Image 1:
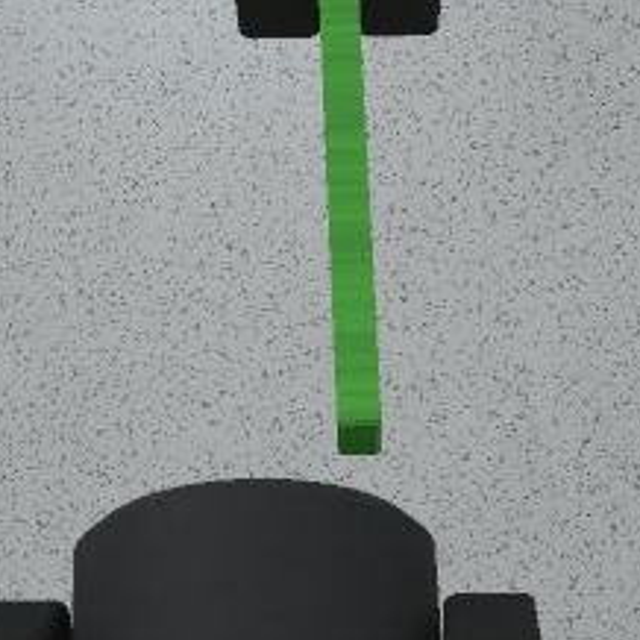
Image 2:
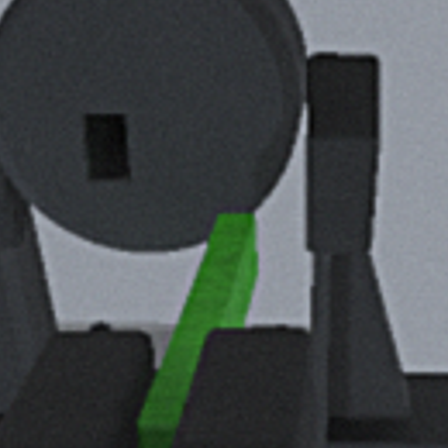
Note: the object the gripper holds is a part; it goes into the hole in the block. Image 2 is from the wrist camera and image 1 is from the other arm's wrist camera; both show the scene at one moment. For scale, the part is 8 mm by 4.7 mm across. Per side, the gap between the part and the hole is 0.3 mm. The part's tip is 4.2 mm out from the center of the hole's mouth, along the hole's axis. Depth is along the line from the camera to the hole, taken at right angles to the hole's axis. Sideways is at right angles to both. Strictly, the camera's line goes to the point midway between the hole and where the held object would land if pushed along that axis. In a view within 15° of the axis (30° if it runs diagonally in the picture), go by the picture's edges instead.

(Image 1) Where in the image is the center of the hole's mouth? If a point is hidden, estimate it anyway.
(213, 525)

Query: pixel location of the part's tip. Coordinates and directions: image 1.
(359, 440)

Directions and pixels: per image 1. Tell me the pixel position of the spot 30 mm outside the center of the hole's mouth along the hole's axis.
(210, 292)

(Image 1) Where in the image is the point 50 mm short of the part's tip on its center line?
(341, 60)

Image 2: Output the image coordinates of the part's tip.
(239, 242)

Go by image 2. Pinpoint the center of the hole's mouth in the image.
(107, 147)

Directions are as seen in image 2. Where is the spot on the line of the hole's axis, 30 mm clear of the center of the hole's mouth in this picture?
(64, 208)

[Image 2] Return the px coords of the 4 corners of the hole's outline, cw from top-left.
(84, 115), (125, 114), (130, 178), (90, 179)

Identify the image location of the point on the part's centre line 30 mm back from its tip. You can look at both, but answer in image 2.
(216, 314)

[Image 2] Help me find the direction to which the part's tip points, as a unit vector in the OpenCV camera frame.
[-0.01, -0.31, 0.95]

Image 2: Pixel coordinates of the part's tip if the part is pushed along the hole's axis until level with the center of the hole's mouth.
(242, 233)

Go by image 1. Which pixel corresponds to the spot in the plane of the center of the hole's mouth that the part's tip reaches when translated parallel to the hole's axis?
(361, 477)

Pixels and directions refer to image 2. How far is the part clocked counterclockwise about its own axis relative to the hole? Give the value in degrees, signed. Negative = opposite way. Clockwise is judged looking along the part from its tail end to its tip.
0

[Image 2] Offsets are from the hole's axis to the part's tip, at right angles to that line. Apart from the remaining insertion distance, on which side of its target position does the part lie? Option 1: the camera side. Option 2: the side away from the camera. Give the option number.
2

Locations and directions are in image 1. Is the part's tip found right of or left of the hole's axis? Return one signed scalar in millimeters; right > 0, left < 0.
16

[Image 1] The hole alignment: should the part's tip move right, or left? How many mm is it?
left, 16 mm

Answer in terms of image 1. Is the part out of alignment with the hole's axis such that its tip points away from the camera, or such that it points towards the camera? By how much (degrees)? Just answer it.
towards, 1°
